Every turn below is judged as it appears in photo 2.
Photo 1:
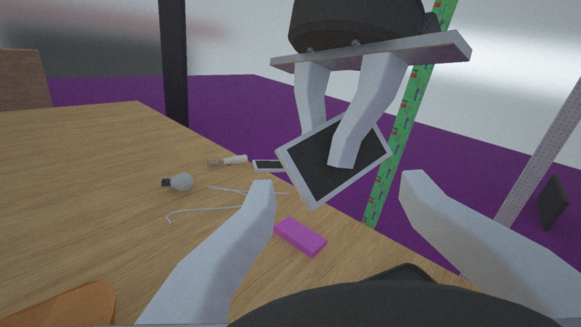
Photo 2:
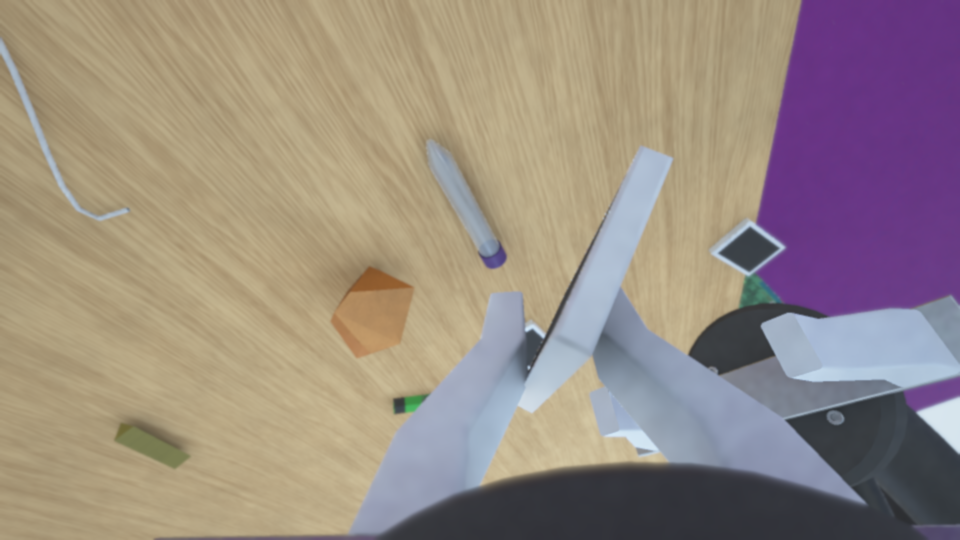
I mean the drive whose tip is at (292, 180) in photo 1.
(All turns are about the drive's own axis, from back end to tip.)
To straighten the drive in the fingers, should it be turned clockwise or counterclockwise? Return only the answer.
Counterclockwise
